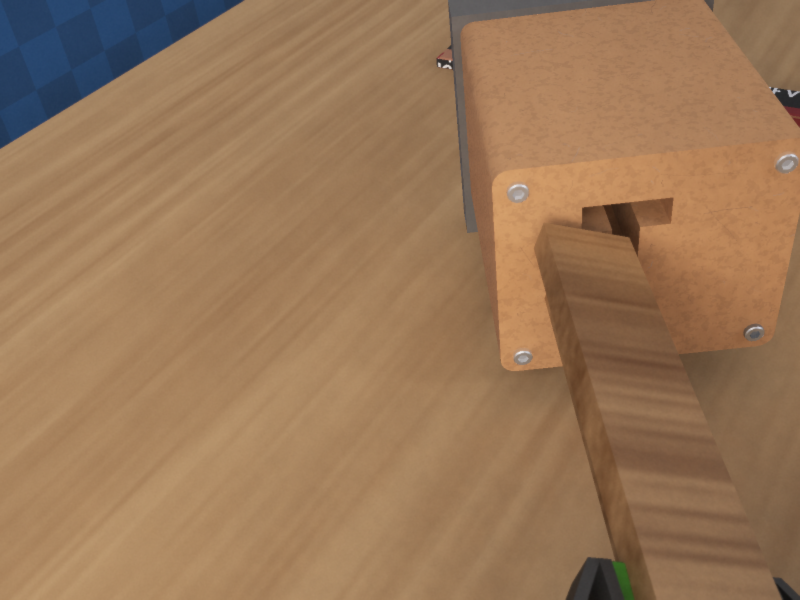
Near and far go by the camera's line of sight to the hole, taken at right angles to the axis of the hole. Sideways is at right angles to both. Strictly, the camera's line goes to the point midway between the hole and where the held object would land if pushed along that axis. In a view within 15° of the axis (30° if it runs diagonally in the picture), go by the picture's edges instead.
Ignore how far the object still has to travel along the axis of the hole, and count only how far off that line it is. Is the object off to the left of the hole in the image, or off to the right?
It's off to the left.
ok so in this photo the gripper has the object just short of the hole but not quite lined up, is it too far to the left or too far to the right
too far to the left
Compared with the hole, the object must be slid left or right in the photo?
Right
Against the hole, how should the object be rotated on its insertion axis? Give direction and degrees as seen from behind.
Anticlockwise 19°
